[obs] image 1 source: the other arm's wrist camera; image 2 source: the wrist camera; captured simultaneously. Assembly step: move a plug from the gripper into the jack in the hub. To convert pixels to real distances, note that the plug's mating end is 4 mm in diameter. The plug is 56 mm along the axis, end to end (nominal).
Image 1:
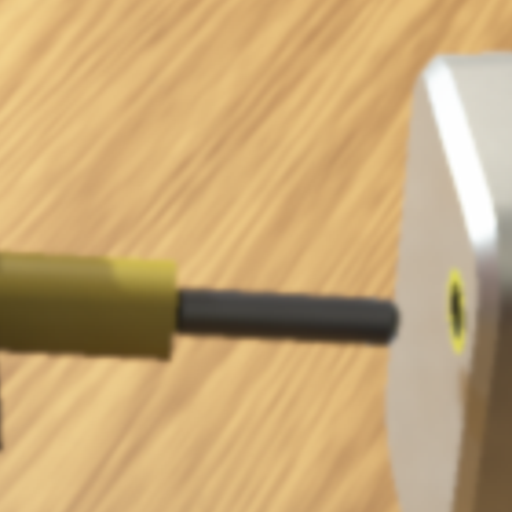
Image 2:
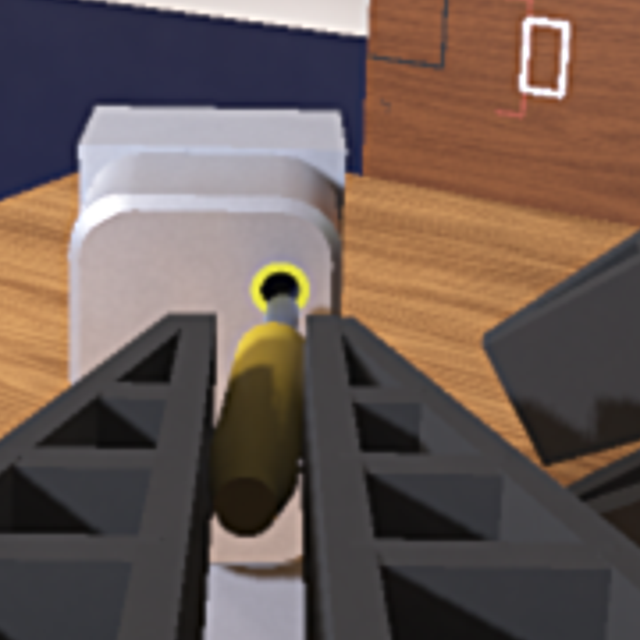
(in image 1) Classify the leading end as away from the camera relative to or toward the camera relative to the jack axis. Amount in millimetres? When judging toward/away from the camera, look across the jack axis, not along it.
Away, 0.2 mm
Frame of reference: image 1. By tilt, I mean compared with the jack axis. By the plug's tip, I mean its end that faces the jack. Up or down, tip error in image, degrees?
Down 6°
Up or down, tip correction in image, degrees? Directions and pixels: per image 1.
Up 6°
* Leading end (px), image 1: x=396, y=323
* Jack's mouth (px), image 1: x=456, y=311
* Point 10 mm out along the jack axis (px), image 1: x=333, y=317
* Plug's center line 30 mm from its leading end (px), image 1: x=19, y=303
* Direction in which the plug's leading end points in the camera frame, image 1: [0.99, 0.05, 0.13]
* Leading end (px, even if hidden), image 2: x=283, y=310
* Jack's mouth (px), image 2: x=280, y=290
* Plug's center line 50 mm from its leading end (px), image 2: x=251, y=478
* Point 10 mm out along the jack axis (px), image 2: x=280, y=321
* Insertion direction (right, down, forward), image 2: [-0.01, -0.27, 0.96]
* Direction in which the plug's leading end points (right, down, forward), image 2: [0.05, -0.18, 0.98]
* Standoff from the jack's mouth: 4.9 mm
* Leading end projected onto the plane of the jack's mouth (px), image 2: x=282, y=295
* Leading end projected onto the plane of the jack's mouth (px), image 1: x=456, y=319
